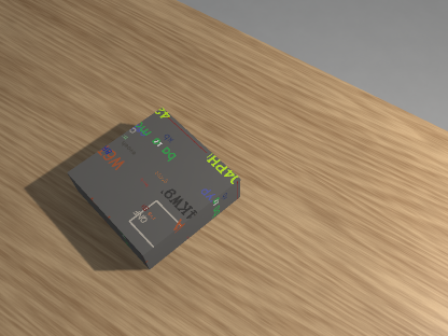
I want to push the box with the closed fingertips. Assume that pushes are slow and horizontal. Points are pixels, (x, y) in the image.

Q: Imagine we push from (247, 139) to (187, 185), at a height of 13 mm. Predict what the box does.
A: It slides, and turns clockwise by about 20° (seen from above).

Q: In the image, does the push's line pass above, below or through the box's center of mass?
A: Below it

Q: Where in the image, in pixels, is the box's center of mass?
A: (156, 185)

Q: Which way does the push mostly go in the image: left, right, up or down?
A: left
